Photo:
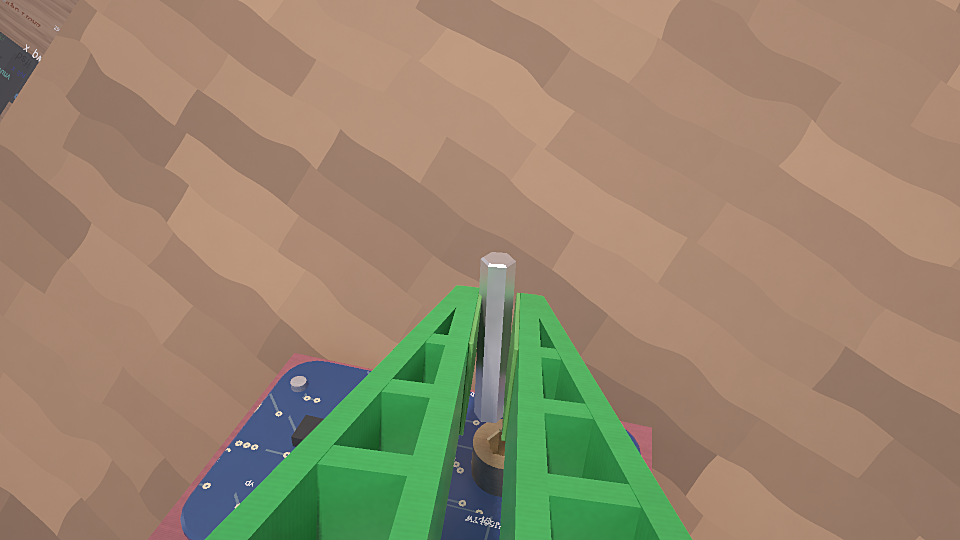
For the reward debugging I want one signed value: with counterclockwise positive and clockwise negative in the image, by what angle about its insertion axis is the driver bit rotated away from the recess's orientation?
8°

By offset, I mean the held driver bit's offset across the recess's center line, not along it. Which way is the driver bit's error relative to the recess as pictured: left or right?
Left

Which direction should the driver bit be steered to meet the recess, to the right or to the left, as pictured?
It should be steered to the right.

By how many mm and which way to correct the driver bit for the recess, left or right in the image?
3.8 mm right

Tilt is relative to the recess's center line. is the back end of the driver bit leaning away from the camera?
yes

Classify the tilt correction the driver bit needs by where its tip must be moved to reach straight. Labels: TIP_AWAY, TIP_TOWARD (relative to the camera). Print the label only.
TIP_AWAY

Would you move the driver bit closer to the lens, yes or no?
Yes
